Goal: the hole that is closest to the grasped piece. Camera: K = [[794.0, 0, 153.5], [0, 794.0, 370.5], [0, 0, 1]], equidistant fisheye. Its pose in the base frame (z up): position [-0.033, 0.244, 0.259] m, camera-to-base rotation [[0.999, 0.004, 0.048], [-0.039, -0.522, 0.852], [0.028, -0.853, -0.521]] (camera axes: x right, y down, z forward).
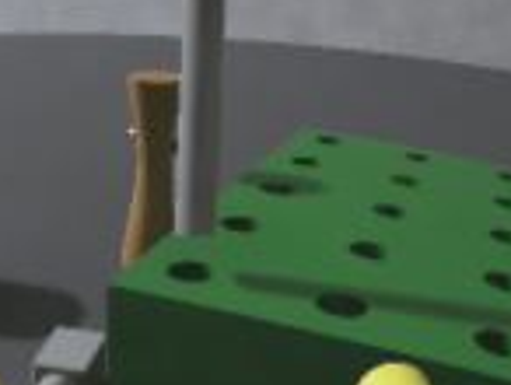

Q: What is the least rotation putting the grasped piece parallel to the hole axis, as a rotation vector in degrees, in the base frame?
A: [15, -1, 0]
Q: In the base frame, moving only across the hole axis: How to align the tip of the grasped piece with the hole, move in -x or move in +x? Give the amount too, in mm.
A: 0.4 mm -x
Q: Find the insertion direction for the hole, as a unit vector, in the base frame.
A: [0.00, 0.00, -1.00]
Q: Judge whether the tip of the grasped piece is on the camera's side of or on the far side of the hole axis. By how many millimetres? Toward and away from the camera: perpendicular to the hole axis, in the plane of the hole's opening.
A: 0.9 mm to the far side
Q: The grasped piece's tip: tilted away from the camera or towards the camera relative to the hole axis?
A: towards
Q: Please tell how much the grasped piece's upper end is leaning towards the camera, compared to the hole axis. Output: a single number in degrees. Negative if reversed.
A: -15
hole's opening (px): (191, 271)
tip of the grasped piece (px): (195, 233)
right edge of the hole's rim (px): (217, 273)
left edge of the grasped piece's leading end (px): (174, 232)
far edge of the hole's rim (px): (192, 261)
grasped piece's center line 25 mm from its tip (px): (199, 126)
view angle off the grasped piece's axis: 84°
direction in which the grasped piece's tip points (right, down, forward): [-0.04, 0.96, 0.28]
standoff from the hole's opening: 9.3 mm
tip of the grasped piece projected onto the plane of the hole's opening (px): (193, 270)
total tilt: 15°
